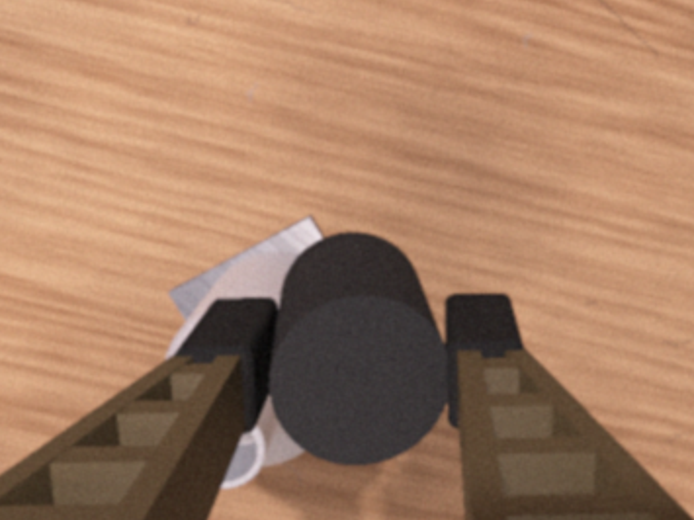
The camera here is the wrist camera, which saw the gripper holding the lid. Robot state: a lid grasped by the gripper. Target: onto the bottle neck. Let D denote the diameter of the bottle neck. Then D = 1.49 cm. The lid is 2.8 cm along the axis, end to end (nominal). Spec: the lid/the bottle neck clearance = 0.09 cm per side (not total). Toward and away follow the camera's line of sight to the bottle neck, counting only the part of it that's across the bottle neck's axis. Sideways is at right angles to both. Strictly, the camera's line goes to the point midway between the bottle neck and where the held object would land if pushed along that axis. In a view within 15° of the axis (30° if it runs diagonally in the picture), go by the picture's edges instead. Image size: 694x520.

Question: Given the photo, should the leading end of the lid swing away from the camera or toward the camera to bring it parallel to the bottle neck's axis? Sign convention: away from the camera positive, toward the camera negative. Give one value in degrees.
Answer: -3
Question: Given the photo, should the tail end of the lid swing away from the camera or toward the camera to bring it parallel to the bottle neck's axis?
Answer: away
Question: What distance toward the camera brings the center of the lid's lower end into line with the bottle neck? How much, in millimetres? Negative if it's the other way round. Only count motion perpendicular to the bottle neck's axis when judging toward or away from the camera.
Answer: -37.4
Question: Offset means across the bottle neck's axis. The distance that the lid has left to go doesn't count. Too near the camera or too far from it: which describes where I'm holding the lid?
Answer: Too near the camera.
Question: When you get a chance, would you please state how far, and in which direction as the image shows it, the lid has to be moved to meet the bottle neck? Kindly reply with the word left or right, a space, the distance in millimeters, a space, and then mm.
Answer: left 10.3 mm
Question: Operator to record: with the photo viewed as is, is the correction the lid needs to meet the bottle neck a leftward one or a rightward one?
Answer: Leftward
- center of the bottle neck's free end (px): x=220, y=449
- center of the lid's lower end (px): x=351, y=299
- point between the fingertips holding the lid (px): x=362, y=332
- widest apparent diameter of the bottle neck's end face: 89 px
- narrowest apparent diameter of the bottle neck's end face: 80 px
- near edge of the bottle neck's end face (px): x=235, y=411
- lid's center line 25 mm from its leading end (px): x=360, y=371
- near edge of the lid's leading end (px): x=376, y=235
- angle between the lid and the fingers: 8 degrees
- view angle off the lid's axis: 20 degrees
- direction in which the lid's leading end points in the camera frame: [-0.15, -0.18, 0.97]
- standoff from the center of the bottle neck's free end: 11.5 mm
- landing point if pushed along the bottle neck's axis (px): x=358, y=274
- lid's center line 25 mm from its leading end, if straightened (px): x=331, y=374
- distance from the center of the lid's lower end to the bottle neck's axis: 38.8 mm
